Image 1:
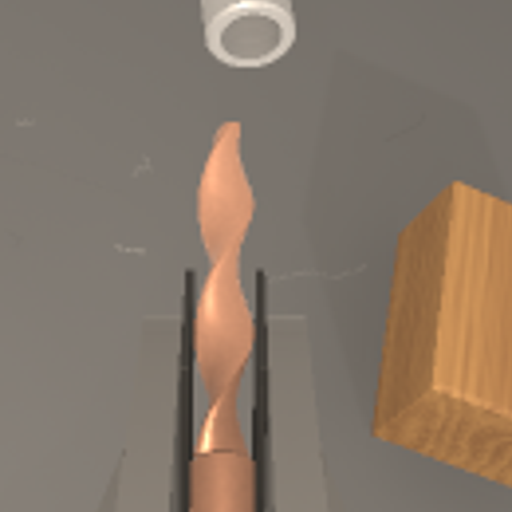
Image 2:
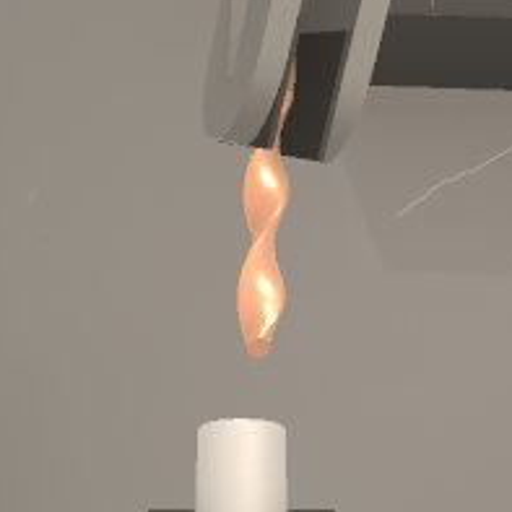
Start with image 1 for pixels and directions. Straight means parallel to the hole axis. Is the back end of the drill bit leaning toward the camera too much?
No
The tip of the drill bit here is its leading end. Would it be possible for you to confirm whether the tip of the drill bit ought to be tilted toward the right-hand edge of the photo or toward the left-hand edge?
It ought to be tilted toward the left-hand edge.
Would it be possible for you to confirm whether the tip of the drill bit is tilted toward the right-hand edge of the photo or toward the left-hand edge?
It is tilted toward the right-hand edge.
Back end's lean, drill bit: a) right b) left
b
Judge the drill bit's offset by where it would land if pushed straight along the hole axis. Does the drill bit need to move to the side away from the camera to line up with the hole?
No
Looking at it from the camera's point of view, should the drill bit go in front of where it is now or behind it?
front
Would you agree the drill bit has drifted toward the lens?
No
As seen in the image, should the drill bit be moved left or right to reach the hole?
Right
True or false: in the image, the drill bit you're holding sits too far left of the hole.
True
